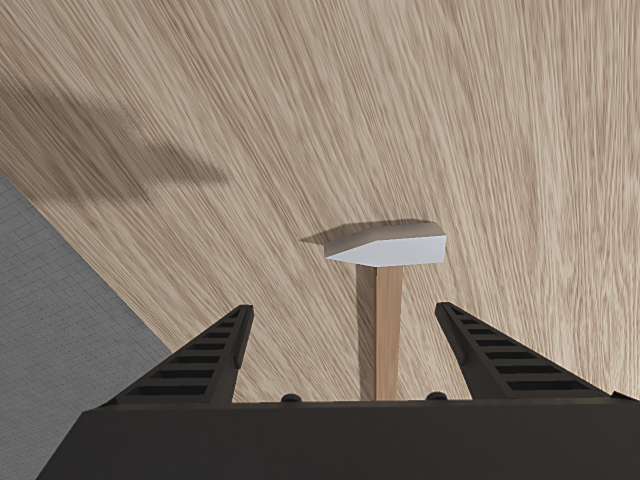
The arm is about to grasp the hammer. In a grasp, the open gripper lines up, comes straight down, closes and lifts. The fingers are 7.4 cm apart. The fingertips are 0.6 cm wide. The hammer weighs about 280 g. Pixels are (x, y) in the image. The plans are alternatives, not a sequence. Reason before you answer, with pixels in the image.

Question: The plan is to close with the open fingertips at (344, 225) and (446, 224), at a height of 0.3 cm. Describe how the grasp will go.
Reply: Way in: clear.
The fingers overlap it by 1.8 cm from their tips.
They only catch its edge, so the first finger pushes it aside.
Answer: A finger catches its edge, and pushes it aside.

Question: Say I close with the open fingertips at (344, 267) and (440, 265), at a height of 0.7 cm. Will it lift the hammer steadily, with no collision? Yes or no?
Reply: Way in: clear.
The fingers overlap it by 0.9 cm from their tips.
Width at the pads: 1.9 cm
Once gripped, the pads press on it head-on.
Weight: about 280 g
Center of mass: (391, 268), 0.2 cm horizontally from the middle of where it's gripped
The pads can hold that.
Answer: Yes

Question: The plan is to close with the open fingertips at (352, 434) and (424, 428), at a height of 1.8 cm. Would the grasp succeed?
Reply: Way in: clear.
Between the pads: nothing. They close 0.2 cm short of it.
Answer: No.

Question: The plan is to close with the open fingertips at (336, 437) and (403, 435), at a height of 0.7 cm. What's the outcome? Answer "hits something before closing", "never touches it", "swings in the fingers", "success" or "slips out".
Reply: Way in: clear.
The fingers overlap it by 0.9 cm from their tips.
Width at the pads: 1.8 cm
Once gripped, the pads press on it head-on.
Weight: about 280 g
Center of mass: (391, 268), 22.2 cm horizontally from the middle of where it's gripped
That's more twist than the pads can resist.
Answer: swings in the fingers

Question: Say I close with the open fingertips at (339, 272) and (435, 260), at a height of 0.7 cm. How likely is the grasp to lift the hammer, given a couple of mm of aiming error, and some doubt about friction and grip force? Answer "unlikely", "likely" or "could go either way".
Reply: Way in: clear.
The fingers overlap it by 0.9 cm from their tips.
Width at the pads: 1.9 cm
Once gripped, the pads press on it head-on.
Weight: about 280 g
Center of mass: (391, 268), 0.2 cm horizontally from the middle of where it's gripped
The pads can hold that.
Answer: likely

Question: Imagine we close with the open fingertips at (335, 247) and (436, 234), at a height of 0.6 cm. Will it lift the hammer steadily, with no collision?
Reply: Way in: a finger hits the hammer at (335, 259).
Answer: No
